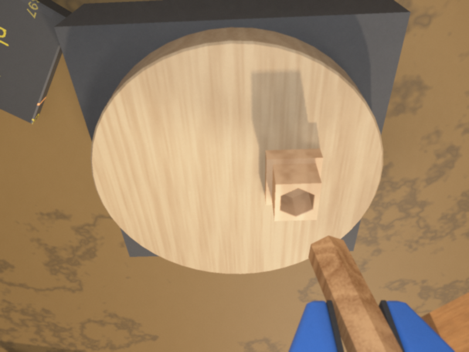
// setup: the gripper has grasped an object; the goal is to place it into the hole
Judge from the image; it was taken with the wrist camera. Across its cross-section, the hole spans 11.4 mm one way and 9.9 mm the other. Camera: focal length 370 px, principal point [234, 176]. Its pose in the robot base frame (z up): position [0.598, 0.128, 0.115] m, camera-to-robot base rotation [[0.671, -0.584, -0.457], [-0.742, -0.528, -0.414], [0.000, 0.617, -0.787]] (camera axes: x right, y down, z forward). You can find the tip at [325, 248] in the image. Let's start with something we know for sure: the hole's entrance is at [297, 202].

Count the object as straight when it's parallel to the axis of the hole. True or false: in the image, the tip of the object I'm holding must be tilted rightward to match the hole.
True
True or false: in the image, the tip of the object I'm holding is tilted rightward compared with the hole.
False
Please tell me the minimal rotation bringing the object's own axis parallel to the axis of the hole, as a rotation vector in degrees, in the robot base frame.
[-7, -6, 0]
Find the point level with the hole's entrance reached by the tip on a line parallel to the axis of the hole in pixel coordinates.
[315, 208]
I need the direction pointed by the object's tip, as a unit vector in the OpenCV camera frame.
[-0.16, -0.61, 0.78]
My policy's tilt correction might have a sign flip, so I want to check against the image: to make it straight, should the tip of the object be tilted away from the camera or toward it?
The tip should be tilted away from the camera.
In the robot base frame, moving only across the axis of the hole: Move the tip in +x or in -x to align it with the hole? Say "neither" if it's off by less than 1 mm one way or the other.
-x
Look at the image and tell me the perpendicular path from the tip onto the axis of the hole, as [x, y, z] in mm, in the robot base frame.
[-2.3, 5.8, 0.0]
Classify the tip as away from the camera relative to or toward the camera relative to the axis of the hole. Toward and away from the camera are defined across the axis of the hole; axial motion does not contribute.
away
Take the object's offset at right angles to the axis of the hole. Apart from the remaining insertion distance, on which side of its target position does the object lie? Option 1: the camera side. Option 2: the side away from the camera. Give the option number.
2
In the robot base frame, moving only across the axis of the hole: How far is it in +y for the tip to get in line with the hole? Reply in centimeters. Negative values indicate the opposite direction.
0.58
